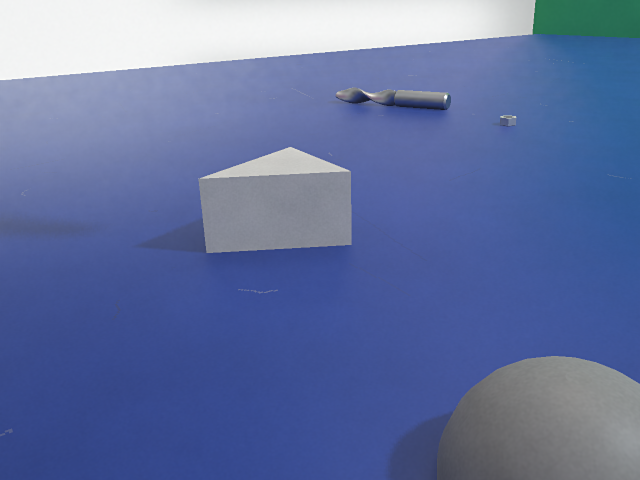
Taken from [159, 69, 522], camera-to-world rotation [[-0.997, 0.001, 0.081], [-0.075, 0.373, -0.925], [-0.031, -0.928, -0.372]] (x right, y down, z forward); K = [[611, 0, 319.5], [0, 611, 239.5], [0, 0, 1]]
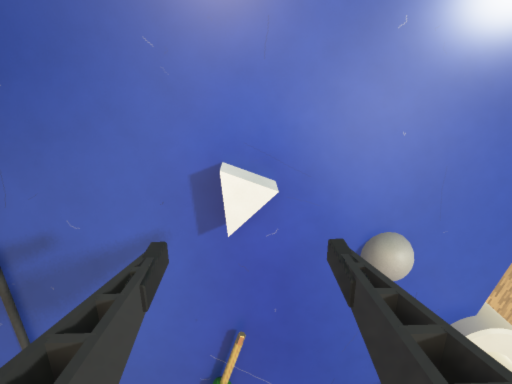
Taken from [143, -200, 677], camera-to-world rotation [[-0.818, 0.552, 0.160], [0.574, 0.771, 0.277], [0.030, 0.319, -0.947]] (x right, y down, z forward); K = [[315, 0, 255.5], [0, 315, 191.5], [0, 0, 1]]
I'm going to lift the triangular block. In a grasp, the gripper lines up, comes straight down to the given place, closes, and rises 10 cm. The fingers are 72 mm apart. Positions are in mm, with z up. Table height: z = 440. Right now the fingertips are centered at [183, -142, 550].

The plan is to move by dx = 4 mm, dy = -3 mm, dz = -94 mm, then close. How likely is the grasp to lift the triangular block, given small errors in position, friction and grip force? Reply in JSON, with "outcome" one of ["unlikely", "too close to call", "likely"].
{"outcome": "likely"}
